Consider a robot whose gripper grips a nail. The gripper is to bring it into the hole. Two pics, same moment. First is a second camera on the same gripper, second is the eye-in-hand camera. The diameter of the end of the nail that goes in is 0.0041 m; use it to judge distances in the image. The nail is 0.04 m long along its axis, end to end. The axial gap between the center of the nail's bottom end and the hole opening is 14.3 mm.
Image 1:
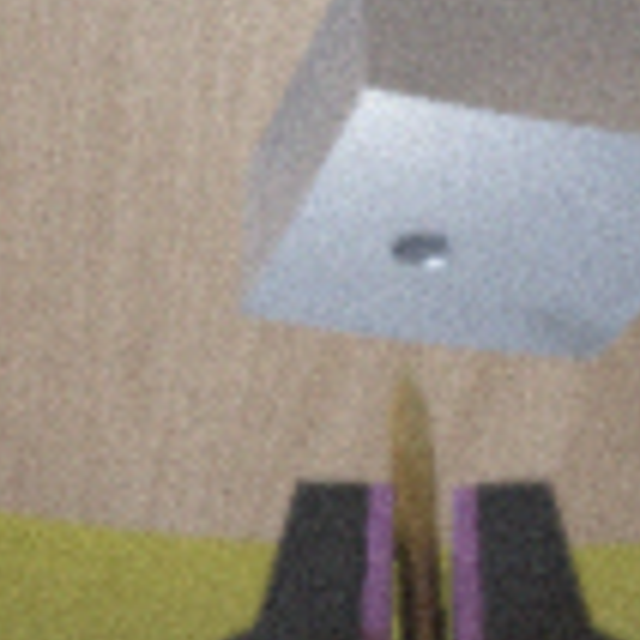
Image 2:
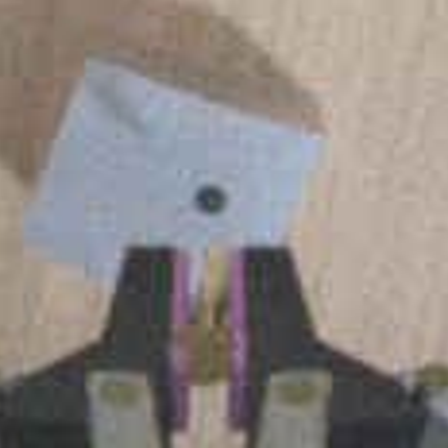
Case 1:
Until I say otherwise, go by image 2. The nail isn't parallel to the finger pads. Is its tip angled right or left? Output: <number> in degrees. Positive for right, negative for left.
3

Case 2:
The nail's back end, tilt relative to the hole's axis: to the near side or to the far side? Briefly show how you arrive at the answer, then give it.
If it were straight, the nail would be seen about 27° from end-on
It's seen about 24° from end-on
Its back end leans 27 - 24 = 3° to the near side, so its tip points to the far side
Answer: near side

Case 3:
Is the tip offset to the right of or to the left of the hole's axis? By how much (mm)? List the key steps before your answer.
Tip at (219, 238), hole at (209, 200)
Gap along the axis ≈ 14.3 mm
Pushed straight in, it lands at (223, 203)
Its miss has a component of 14.4 px right
Scale that way ≈ 5.83 px/mm
Offset = 14.4 / 5.83 = 2.5 mm
Answer: 2.5 mm right
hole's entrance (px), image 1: (422, 250)
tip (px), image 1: (405, 361)
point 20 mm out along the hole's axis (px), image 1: (434, 411)
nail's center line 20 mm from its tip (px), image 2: (212, 289)
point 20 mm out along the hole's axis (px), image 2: (201, 250)
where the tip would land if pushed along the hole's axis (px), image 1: (398, 248)

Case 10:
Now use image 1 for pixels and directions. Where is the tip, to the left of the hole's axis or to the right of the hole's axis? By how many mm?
2.4 mm left
